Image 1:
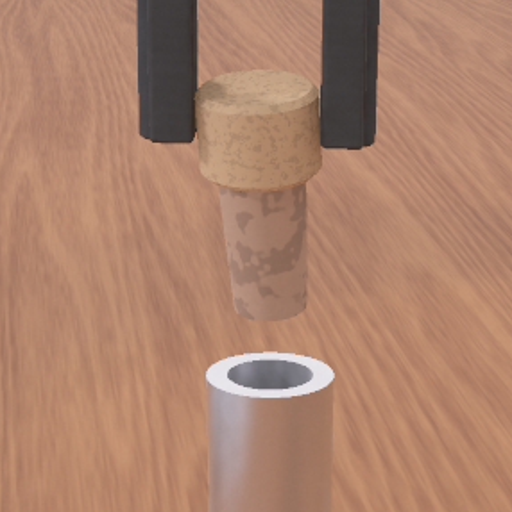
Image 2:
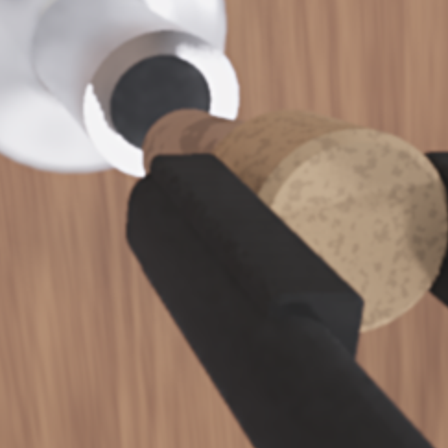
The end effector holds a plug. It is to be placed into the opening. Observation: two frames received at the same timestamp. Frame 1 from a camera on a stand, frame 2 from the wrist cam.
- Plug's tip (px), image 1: [270, 305]
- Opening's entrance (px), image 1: [270, 374]
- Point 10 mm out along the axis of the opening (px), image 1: [270, 317]
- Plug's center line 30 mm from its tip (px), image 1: [259, 133]
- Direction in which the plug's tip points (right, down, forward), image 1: [0.00, 0.86, 0.51]
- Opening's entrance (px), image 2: [161, 104]
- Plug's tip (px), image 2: [186, 155]
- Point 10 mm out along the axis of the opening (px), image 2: [186, 126]
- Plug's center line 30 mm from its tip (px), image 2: [312, 214]
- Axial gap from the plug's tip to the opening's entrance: 1.09 cm
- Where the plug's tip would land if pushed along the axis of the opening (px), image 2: [159, 129]
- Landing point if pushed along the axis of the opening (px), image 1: [270, 366]
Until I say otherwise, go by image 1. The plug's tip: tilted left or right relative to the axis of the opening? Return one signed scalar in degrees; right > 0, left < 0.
3
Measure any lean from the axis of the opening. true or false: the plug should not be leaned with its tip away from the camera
true
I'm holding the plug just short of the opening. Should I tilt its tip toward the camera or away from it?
Toward the camera.
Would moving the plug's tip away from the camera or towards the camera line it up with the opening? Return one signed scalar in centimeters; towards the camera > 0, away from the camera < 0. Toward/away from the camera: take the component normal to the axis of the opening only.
0.37
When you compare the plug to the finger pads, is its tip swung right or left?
Right
